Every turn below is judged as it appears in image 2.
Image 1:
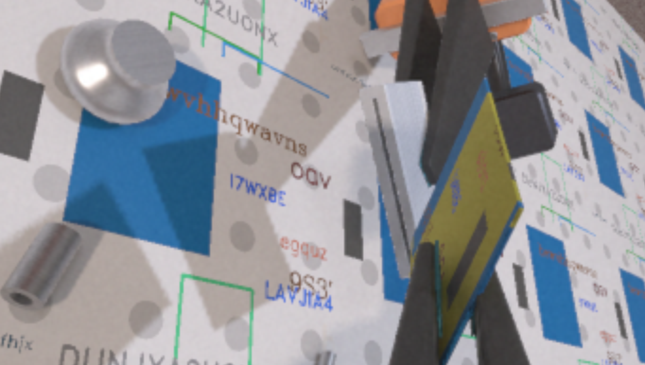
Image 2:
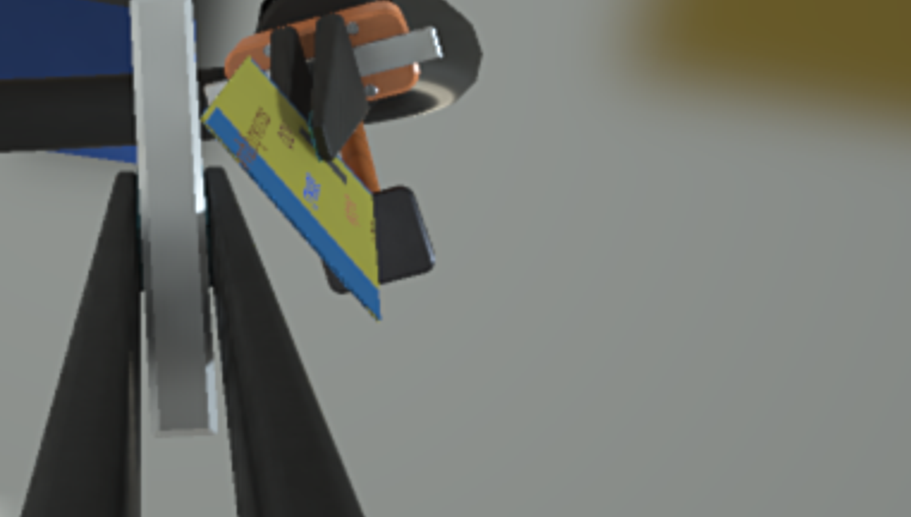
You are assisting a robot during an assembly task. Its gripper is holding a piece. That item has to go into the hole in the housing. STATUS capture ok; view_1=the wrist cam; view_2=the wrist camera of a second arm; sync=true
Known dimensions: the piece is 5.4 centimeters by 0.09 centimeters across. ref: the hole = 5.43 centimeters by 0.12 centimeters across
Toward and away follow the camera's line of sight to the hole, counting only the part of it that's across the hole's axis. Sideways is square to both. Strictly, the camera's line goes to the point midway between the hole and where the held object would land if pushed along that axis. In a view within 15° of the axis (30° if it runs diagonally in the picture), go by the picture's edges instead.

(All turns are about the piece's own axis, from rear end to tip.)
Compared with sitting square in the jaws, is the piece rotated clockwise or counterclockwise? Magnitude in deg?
counterclockwise, 26 deg
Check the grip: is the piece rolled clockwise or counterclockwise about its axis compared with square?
counterclockwise
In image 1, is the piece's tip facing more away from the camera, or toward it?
away
